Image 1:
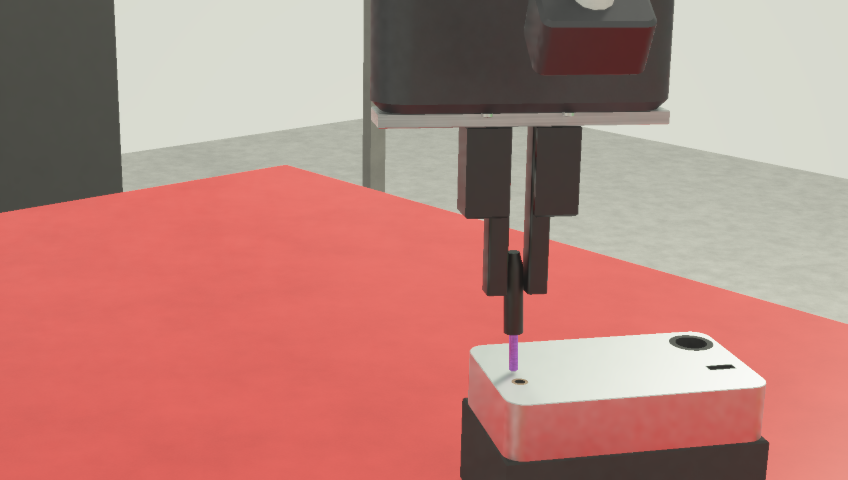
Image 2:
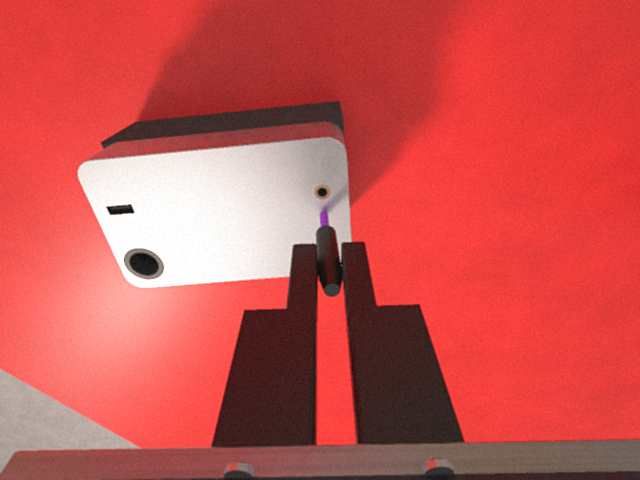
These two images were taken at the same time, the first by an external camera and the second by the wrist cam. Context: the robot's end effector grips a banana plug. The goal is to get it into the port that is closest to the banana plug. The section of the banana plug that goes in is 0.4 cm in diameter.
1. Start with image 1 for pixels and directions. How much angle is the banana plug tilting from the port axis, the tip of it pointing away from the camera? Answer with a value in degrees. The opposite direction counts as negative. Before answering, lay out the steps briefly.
If it were straight, the banana plug would be seen about 68° from end-on
It's seen about 67° from end-on
Its tail end leans 68 - 67 = 1° closer to the camera, so its tip points farther from the camera
So: 1
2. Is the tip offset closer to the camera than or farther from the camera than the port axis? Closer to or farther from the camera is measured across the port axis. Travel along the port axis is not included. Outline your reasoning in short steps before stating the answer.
Image 1: tip at (513, 370), port at (519, 381)
Image 2: tip at (323, 214), port at (322, 192)
Let g be the gap along the axis, d the offset away from image 1's camera, and s the offset to the right in image 1
s ≈ -3.0 mm
In image 1 it looks 4.8 mm out along the axis: 0.93 g + 0.38 d = 4.8
In image 2 it looks 10.0 mm out along the axis: 0.42 g + 0.88 d - 0.21 s = 10.0
Solving: g = 1.0 mm, d = 10.2 mm
So: farther
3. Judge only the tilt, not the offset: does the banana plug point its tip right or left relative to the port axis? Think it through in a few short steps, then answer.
Tip at (513, 370)
50 mm back along its center line: (513, 261)
If it were straight, that would be at (518, 261)
The difference has a component of 4.7 px left
At about 2.34 px/mm, that's 4.7 / 2.34 = 2.0 mm
Its tail end leans asin(2.0 / 50) = 2° that way, so its tip points right
So: right
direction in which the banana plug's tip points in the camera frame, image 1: [0.02, 0.96, 0.29]
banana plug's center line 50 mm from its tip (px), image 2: (331, 282)
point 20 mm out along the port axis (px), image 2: (322, 213)
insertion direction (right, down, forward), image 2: [0.01, -0.53, 0.85]
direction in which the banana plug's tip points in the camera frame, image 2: [-0.03, -0.52, 0.85]
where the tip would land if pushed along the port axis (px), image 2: (323, 212)
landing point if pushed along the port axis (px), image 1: (513, 372)
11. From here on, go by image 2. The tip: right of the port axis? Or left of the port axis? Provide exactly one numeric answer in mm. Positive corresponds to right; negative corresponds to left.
0.5
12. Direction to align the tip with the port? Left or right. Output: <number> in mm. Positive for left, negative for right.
0.5
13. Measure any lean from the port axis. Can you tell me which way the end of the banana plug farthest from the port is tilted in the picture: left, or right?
Right
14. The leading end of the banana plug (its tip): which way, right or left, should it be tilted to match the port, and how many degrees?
Right, 2°
